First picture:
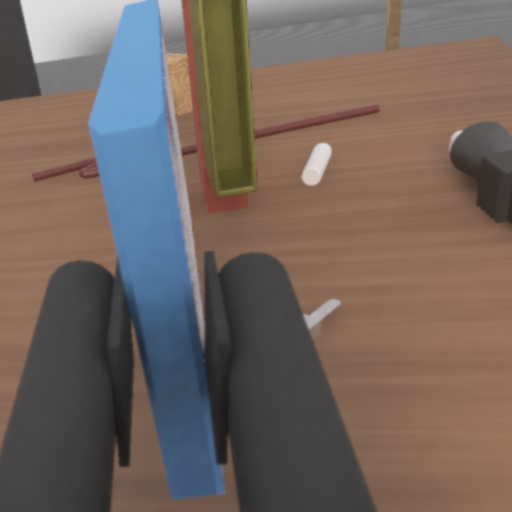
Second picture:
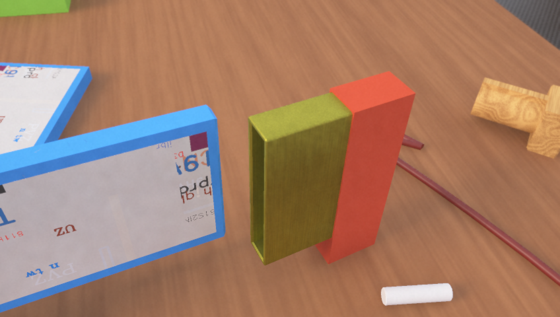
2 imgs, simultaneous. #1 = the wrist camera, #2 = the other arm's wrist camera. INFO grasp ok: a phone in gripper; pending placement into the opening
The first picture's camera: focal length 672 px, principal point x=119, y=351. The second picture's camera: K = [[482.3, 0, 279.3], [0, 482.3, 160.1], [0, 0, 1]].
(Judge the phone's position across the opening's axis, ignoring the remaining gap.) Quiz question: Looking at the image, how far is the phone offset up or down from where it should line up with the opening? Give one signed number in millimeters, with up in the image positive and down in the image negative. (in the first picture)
-8.7 mm
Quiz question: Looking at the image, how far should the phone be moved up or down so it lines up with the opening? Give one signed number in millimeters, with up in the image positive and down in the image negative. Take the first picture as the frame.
+8.7 mm
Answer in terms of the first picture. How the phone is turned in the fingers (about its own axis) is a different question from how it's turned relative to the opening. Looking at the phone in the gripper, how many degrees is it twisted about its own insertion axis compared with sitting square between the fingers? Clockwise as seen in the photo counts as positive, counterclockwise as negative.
-7°
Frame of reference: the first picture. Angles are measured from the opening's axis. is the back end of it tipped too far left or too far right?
left
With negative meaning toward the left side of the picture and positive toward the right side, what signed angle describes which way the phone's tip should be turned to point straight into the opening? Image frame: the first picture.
-2°
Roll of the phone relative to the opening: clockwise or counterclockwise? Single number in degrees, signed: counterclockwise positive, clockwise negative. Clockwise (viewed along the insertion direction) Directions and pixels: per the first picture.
2
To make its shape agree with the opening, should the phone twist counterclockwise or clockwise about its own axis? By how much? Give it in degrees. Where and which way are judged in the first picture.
Clockwise, 2 degrees
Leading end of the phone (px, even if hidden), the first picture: x=160, y=119
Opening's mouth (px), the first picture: x=228, y=86
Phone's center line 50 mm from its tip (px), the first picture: x=162, y=167
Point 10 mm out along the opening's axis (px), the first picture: x=232, y=93
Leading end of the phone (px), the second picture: x=219, y=175
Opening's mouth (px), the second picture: x=257, y=199
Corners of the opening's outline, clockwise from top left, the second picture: x=250, y=123, x=263, y=141, x=262, y=260, x=252, y=242
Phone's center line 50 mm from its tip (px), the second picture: x=101, y=210
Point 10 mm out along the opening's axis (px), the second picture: x=234, y=207
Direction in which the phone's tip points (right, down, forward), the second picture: [0.90, -0.27, 0.33]
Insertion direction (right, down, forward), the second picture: [0.89, -0.30, 0.35]
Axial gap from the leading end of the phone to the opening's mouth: 7.2 mm
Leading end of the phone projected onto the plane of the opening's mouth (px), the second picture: x=234, y=170
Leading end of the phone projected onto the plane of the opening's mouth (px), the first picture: x=159, y=113
